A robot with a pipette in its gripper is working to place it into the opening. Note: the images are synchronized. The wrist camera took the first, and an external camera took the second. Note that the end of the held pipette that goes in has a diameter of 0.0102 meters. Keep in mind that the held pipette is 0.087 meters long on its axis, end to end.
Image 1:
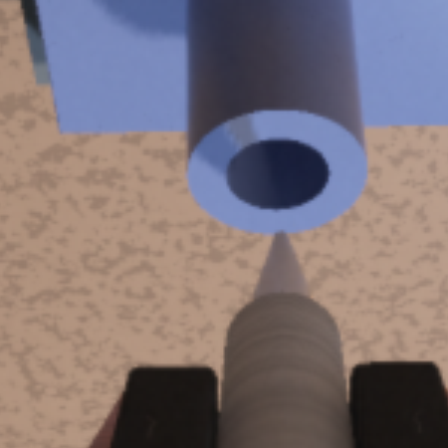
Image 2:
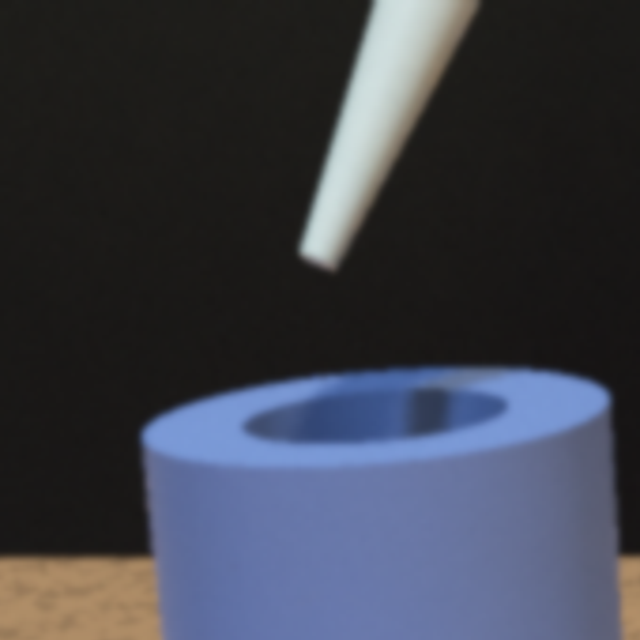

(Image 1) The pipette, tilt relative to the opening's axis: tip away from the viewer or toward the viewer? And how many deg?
33° away
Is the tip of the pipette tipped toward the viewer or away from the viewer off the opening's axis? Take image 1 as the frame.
away
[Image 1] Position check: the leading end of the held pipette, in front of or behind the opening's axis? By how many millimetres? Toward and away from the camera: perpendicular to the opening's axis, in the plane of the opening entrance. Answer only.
3 mm behind
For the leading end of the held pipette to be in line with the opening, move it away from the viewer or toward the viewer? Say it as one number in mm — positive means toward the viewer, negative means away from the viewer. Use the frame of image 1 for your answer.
+3
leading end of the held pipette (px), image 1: (281, 237)
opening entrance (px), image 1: (277, 175)
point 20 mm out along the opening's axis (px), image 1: (283, 288)
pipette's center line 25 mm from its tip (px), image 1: (282, 298)
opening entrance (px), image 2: (375, 415)
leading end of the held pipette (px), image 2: (318, 260)
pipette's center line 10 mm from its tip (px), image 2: (390, 86)
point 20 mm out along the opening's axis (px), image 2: (347, 42)
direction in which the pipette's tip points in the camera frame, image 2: [-0.38, 0.92, 0.01]
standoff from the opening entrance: 9 mm
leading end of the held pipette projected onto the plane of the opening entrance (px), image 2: (330, 425)
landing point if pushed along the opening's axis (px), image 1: (279, 189)
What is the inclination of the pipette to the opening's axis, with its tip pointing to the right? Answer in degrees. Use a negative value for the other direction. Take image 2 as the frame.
-27
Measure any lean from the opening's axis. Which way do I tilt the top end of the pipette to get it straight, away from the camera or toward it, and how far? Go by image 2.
Toward the camera, 19 degrees
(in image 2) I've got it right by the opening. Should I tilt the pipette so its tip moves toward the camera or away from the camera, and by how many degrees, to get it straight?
Tip away from the camera, 19°
